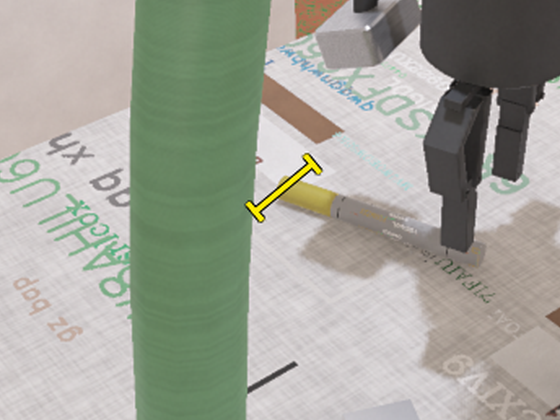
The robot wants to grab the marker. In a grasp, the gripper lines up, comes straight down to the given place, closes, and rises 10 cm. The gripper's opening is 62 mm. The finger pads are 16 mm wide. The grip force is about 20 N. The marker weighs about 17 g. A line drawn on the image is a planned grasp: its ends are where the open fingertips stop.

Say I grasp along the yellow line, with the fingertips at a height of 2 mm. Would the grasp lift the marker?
Yes
